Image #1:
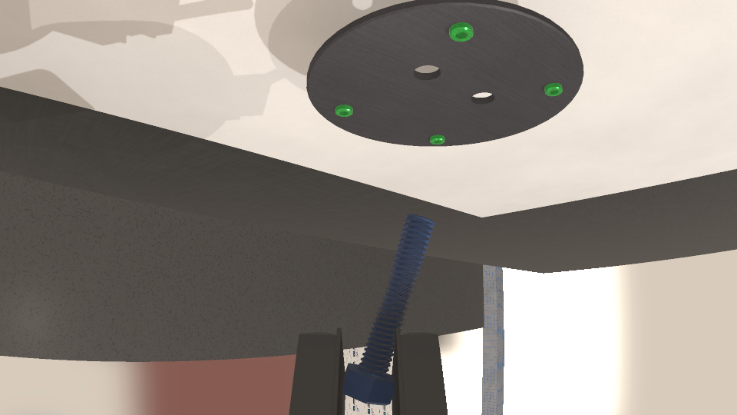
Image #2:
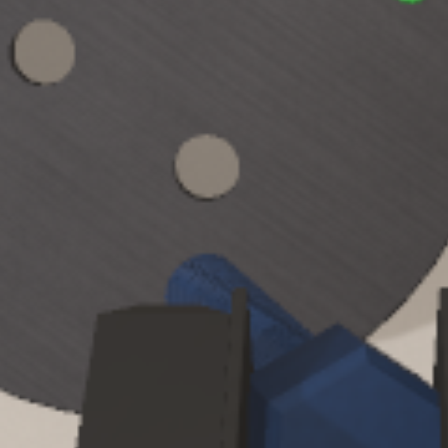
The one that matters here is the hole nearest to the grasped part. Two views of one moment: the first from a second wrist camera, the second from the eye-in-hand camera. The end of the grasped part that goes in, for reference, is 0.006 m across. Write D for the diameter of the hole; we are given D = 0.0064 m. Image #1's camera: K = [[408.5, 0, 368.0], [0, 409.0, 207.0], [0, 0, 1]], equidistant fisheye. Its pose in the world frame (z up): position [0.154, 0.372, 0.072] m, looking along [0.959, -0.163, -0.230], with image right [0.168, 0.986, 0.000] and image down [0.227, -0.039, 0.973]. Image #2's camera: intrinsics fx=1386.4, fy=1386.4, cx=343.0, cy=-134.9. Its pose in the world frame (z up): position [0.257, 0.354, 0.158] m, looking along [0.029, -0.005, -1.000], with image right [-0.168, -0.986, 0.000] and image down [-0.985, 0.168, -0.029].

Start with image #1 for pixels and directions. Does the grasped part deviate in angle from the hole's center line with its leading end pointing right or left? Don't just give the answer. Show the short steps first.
Leading end at (420, 218)
30 mm back along its center line: (373, 367)
If it were straight, that would be at (422, 375)
The difference has a component of 48.8 px left
At about 5.3 px/mm, that's 48.8 / 5.3 = 9.2 mm
Its back end leans asin(9.2 / 30) = 18° that way, so its leading end points right
Answer: right
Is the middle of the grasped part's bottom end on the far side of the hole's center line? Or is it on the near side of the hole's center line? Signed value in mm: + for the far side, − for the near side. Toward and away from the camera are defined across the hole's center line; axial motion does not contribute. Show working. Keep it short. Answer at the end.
Leading end at (420, 218), hole at (427, 72)
Gap along the axis ≈ 34.4 mm
Pushed straight in, it lands at (414, 66)
Its miss has a component of 7.2 px to the near side
Scale that way ≈ 2.34 px/mm
Offset = 7.2 / 2.34 = 3.1 mm
Answer: -3.1
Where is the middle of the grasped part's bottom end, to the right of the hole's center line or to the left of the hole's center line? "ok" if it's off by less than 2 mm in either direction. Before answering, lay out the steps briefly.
Leading end at (420, 218), hole at (427, 72)
Gap along the axis ≈ 34.4 mm
Pushed straight in, it lands at (414, 66)
Its miss has a component of 12.5 px left
Scale that way ≈ 4.43 px/mm
Offset = 12.5 / 4.43 = 2.8 mm
Answer: left
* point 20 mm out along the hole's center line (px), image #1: (432, 154)
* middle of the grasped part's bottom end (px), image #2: (204, 294)
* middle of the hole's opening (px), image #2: (206, 168)
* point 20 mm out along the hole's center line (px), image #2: (182, 213)
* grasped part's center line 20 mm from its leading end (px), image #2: (274, 370)
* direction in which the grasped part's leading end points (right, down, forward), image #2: [-0.30, 0.07, 0.95]
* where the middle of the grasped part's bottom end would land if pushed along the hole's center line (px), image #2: (239, 195)
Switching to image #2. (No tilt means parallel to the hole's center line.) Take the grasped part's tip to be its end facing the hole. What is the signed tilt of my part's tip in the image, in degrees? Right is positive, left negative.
-18°
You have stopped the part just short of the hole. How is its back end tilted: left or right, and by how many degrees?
Right, 18°
